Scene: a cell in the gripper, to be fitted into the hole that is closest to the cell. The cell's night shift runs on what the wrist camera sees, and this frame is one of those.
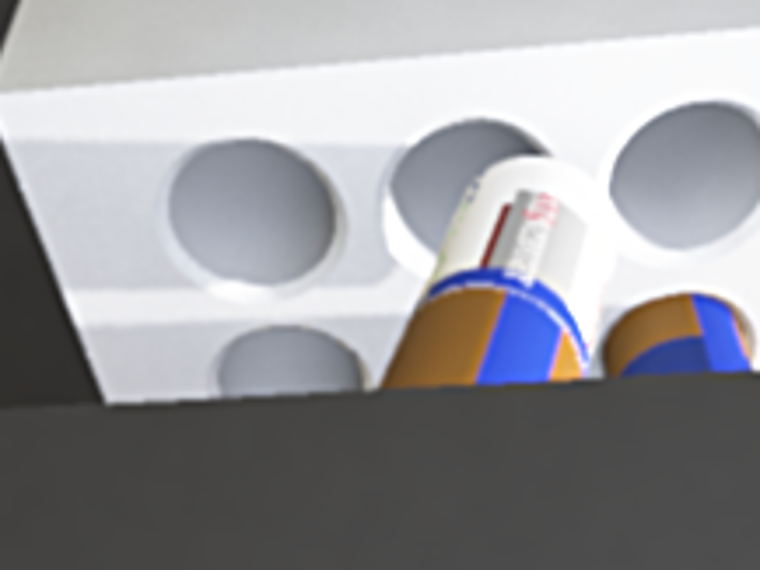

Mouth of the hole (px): (471, 205)
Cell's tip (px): (536, 234)
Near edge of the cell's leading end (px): (529, 155)
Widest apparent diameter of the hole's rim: 167 px
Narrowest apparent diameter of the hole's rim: 147 px
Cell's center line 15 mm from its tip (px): (512, 302)
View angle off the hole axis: 33°
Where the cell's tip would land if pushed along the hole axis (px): (533, 217)

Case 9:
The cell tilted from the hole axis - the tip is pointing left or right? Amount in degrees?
14° right

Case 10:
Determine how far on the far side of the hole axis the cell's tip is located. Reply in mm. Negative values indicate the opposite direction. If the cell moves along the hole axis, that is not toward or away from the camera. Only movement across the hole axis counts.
2.7

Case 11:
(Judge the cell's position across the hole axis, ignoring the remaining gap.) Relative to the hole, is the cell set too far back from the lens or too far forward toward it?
Too far back from the lens, 2.7 mm.

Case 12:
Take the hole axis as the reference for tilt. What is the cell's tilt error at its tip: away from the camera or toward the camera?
The tip is off by 8° away from the camera.
